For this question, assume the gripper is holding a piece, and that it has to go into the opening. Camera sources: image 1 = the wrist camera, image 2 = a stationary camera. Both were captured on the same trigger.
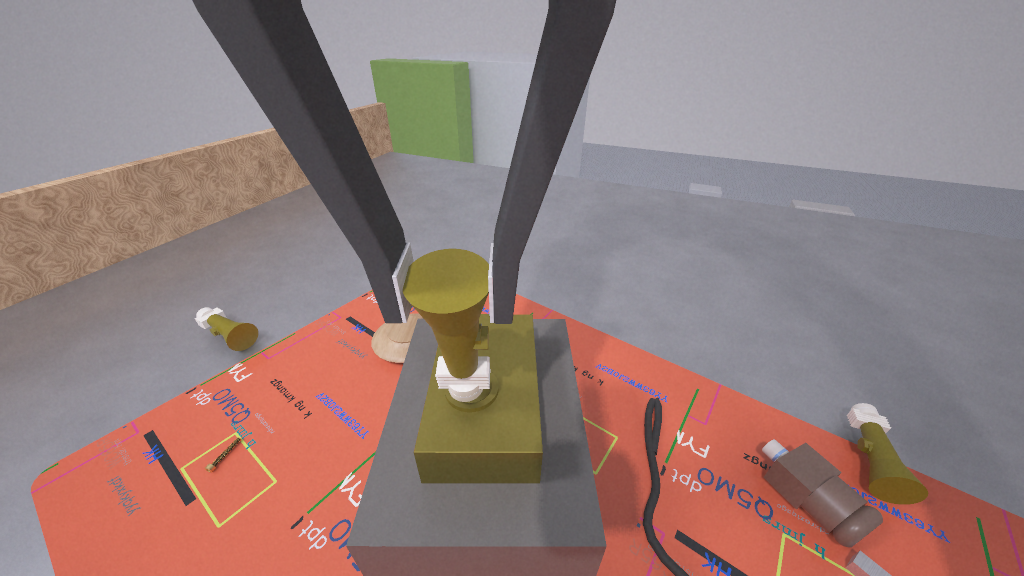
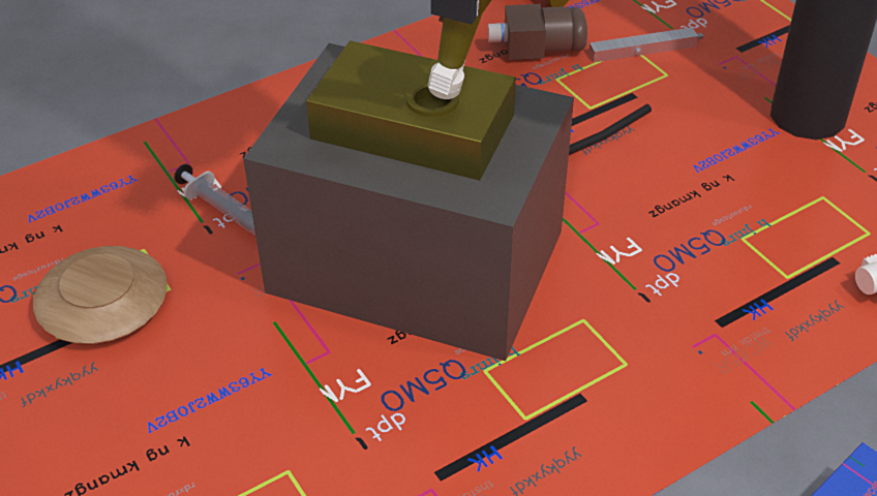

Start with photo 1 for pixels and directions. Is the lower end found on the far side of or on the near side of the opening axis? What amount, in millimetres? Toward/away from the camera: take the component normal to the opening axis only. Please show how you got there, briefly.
Photo 1: lower end at [466, 386], opening at [471, 386]
Photo 2: lower end at [443, 88], opening at [432, 96]
Let g be the gap along the axis, d the offset away from photo 1's camera, and s the offset to the right in photo 1
s ≈ -2.5 mm
In photo 1 it looks 0.3 mm out along the axis: 0.65 g + 0.76 d + 0.01 s = 0.3
In photo 2 it looks 5.5 mm across the axis (right is positive): -0.98 d + 0.21 s = 5.5
Solving: g = 7.7 mm, d = -6.1 mm
So: Near side, 6.1 mm
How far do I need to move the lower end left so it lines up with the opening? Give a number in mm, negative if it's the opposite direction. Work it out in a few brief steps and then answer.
Lower end at [466, 386], opening at [471, 386]
Gap along the axis ≈ 7.6 mm
Pushed straight in, it lands at [467, 397]
Its miss has a component of 5.3 px left
Scale that way ≈ 2.13 px/mm
Offset = 5.3 / 2.13 = 2.5 mm
So: -2.5
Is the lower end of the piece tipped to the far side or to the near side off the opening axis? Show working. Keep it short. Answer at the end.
If it were straight, the piece would be seen about 41° from end-on
It's seen about 29° from end-on
Its top leans 41 - 29 = 12° to the near side, so its lower end points to the far side
So: Far side
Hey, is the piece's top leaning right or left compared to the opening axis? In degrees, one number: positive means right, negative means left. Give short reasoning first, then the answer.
Lower end at [466, 386]
50 mm back along its center line: [454, 317]
If it were straight, that would be at [457, 298]
The difference has a component of 4.8 px left
At about 2.74 px/mm, that's 4.8 / 2.74 = 1.8 mm
Its top leans asin(1.8 / 50) = 2° that way, so its lower end points right
So: -2
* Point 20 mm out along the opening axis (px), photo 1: [469, 356]
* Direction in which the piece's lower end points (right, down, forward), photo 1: [0.00, 0.68, 0.73]
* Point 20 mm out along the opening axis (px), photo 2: [432, 62]
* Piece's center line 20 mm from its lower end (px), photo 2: [451, 56]
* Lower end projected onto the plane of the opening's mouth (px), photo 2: [443, 100]
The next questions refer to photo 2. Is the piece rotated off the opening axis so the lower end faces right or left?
Left
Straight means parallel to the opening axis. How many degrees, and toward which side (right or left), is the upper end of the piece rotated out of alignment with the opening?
11° to the right
